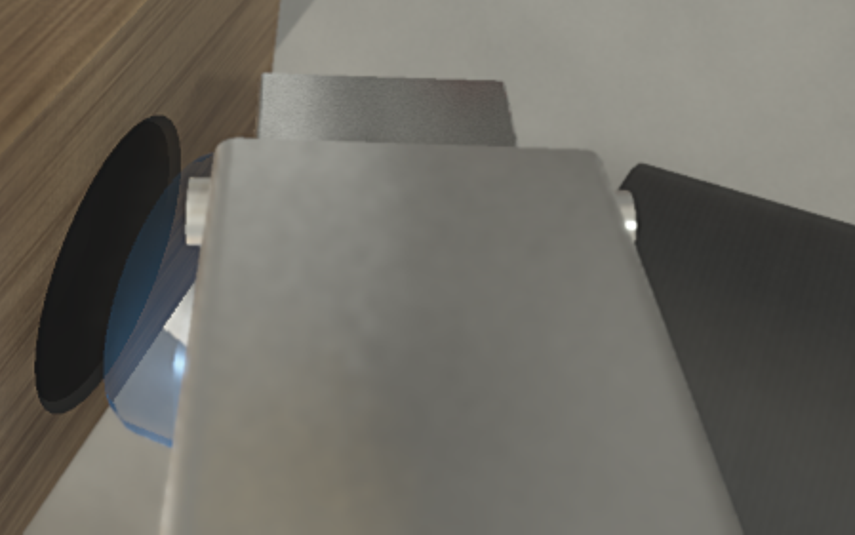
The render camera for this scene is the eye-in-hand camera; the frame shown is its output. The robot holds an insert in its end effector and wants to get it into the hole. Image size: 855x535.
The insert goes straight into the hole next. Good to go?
Not yet. Swing the insert's rear end 6° away from the viewer, pivoting on its leading end. Then slide it straight in.

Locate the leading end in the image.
(178, 285)

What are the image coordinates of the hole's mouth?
(113, 262)

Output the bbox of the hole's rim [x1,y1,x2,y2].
[40, 124, 177, 403]

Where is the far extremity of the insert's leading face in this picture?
(223, 301)

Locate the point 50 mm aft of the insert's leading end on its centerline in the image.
(647, 455)

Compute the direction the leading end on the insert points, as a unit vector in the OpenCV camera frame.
[-0.91, -0.24, 0.35]

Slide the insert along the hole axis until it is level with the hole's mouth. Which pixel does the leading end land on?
(113, 262)
